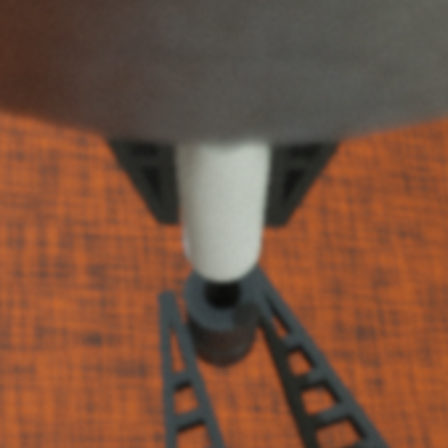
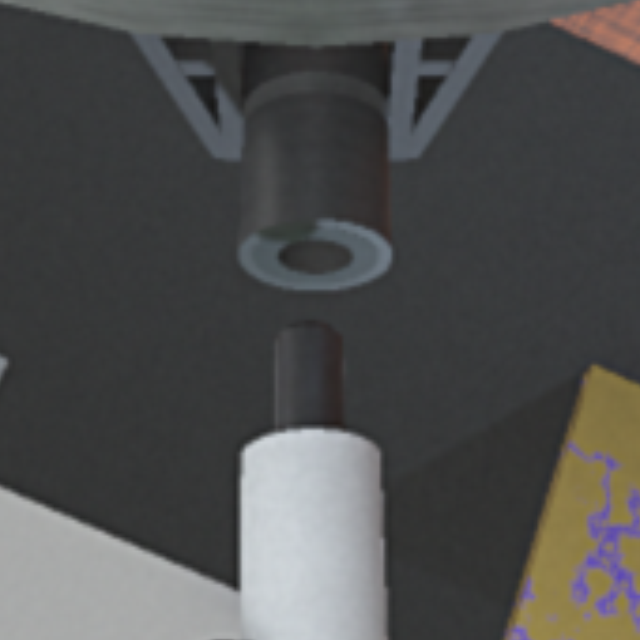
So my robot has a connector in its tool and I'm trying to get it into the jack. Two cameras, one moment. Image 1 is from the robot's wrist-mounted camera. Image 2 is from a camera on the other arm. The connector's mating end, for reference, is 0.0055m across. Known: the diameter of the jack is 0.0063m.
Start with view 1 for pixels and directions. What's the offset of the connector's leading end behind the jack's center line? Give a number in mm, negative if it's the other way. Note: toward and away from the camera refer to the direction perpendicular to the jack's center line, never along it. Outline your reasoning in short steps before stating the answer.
View 1: leading end at (222, 267), jack at (222, 292)
View 2: leading end at (309, 331), jack at (315, 256)
Let g be the gap along the axis, d the offset away from view 1's camera, and s the offset to the right in view 1
s ≈ -0.2 mm
In view 1 it looks 3.7 mm out along the axis: 0.33 g + 0.94 d = 3.7
In view 2 it looks 6.1 mm out along the axis: 0.89 g + 0.43 d - 0.15 s = 6.1
Solving: g = 5.9 mm, d = 1.9 mm
Answer: +1.9
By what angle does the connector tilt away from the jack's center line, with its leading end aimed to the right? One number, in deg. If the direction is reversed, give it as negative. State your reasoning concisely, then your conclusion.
Leading end at (222, 267)
30 mm back along its center line: (222, 195)
If it were straight, that would be at (223, 185)
The difference has a component of 1.0 px to the left
At about 7.82 px/mm, that's 1.0 / 7.82 = 0.1 mm
Its rear end leans asin(0.1 / 30) = 0° that way
Answer: 0
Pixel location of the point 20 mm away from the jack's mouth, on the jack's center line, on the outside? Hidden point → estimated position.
(223, 245)
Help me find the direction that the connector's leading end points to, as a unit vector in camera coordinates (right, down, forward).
[-0.01, 0.30, 0.96]
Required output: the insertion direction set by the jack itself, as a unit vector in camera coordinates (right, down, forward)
[-0.01, 0.34, 0.94]
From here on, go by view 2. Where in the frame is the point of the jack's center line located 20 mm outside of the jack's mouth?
(314, 489)
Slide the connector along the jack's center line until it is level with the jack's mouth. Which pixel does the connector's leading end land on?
(309, 266)
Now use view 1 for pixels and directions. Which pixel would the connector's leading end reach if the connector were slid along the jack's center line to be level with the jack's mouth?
(221, 281)
